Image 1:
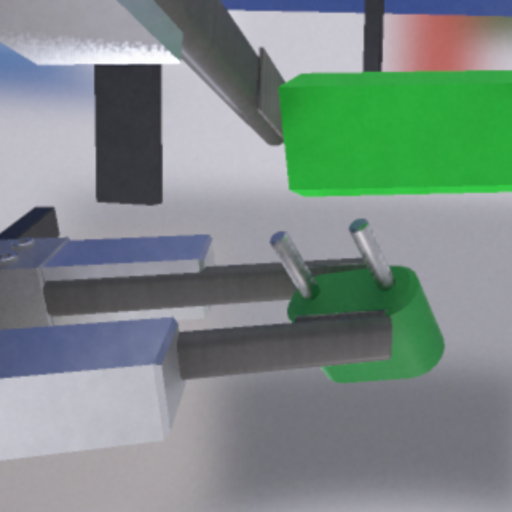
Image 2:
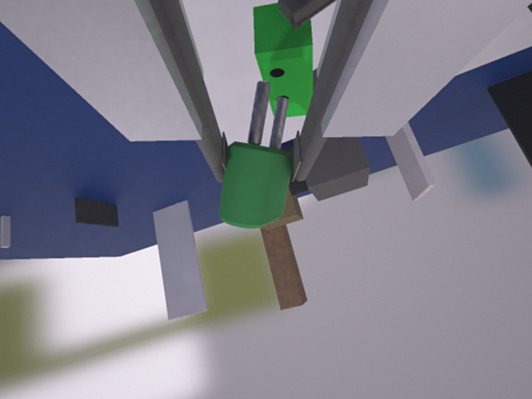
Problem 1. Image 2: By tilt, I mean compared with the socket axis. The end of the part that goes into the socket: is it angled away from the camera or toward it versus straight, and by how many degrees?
Toward the camera, 18°
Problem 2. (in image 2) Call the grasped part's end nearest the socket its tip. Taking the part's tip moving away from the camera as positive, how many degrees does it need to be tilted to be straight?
18°
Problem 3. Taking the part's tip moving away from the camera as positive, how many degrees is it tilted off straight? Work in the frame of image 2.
-18°
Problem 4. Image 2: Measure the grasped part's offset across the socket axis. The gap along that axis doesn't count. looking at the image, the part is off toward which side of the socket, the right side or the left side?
the left side
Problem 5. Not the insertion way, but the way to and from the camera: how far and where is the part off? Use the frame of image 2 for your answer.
17 mm too close to the camera
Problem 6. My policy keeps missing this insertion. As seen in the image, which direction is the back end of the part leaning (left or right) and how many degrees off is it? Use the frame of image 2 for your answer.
Left, 13 degrees
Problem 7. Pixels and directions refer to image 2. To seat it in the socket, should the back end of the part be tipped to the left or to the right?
right
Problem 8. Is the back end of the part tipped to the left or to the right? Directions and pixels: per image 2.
left
